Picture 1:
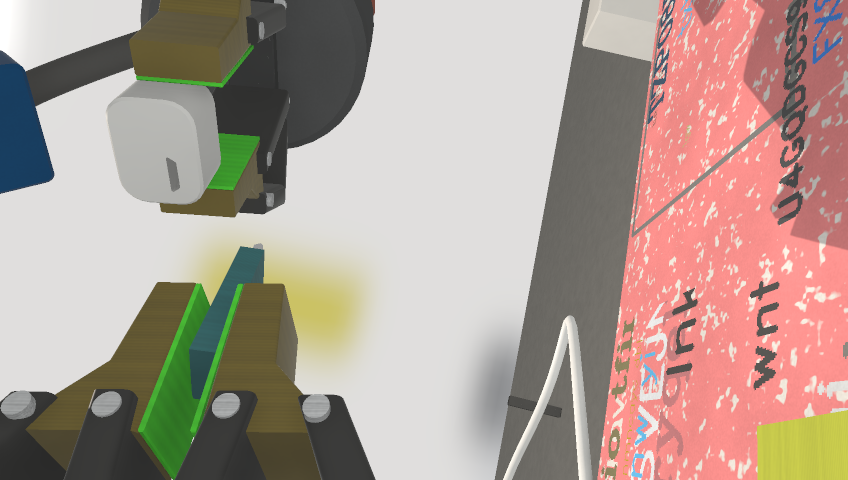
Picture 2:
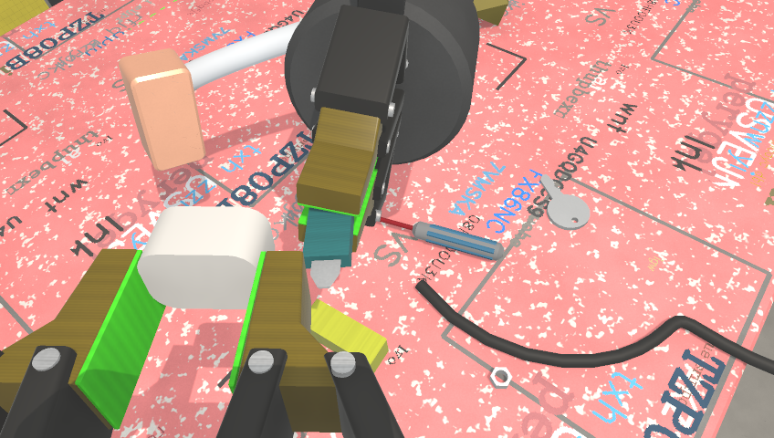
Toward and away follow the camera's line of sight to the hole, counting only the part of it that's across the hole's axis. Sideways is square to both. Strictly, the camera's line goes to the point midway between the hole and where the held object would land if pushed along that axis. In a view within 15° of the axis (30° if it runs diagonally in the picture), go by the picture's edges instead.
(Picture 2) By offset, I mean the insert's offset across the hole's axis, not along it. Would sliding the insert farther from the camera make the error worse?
Yes
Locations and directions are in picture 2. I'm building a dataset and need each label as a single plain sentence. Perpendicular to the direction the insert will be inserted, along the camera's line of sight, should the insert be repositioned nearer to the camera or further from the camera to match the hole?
It should be repositioned nearer to the camera.
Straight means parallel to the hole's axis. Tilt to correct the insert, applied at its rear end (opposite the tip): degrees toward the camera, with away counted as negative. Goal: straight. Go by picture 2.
-2°
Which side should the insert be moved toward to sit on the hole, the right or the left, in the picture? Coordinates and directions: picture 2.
left
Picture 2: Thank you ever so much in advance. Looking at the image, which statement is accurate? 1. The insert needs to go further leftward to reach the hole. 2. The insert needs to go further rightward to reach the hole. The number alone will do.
1
